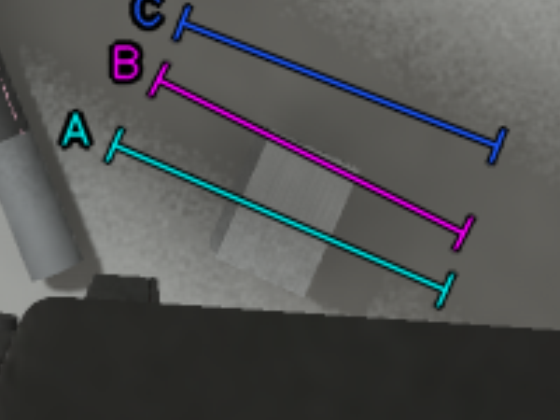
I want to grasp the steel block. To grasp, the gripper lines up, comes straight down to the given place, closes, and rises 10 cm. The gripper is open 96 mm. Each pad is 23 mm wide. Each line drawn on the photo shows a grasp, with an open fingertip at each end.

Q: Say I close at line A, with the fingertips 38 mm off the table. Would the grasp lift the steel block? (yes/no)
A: no
